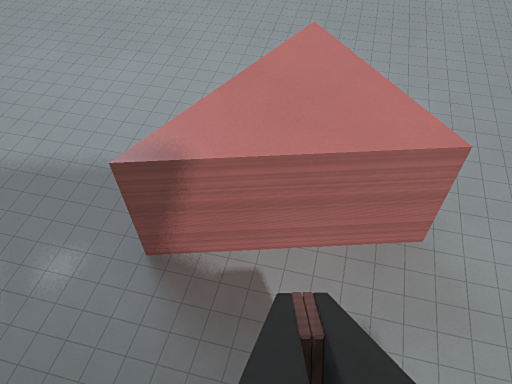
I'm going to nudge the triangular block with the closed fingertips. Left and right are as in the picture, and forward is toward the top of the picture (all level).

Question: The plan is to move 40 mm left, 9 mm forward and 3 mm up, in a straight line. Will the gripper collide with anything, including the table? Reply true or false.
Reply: false
